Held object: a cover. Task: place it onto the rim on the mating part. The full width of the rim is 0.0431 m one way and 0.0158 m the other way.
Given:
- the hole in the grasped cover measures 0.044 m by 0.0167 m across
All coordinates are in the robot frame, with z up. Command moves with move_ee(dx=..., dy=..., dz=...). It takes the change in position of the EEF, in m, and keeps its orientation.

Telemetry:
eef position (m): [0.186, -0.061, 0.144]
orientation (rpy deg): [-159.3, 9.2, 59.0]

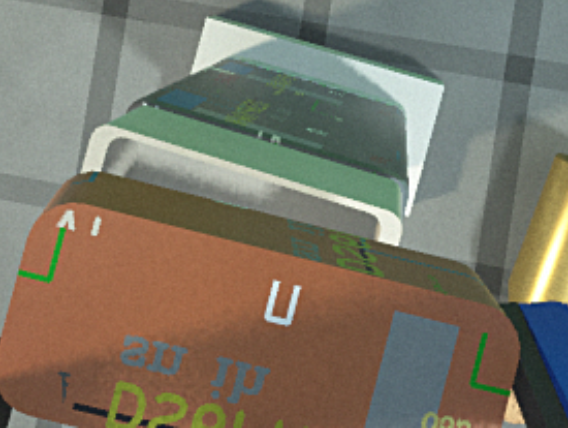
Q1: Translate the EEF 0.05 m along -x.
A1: move_ee(dx=-0.050, dy=0.000, dz=0.000)
